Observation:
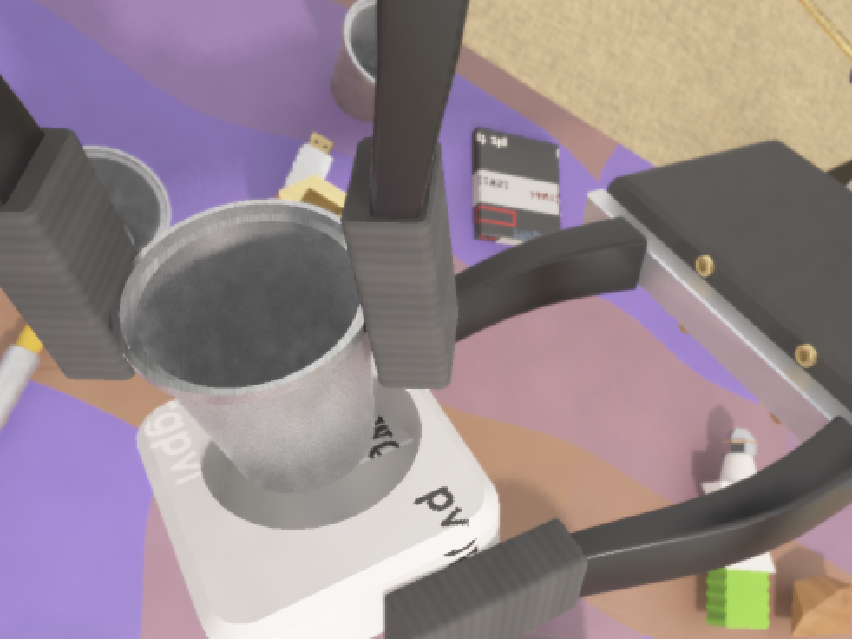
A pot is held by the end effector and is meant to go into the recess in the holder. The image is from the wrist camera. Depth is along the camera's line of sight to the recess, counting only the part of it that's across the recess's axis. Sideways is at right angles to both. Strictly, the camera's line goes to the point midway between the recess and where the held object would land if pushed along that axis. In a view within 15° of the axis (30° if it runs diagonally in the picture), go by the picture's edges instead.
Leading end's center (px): (303, 430)
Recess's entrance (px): (312, 436)
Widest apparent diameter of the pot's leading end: 147 px
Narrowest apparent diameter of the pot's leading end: 116 px
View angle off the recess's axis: 40°
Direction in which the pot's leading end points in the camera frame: [-0.01, 0.59, 0.81]
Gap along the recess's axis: 1.5 mm
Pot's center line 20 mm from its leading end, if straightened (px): (280, 349)
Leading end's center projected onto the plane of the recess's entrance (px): (304, 435)
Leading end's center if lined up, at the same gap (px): (310, 431)

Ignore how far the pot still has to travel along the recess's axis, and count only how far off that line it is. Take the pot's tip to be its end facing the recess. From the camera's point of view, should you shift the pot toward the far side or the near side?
The near side

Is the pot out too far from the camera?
Yes

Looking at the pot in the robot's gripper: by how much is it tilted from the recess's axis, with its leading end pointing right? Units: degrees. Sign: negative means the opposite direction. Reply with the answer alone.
+3

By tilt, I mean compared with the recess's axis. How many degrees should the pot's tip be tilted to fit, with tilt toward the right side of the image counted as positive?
-3°

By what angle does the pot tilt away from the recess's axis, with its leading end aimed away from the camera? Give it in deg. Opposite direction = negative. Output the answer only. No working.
+6
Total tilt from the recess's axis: 7°
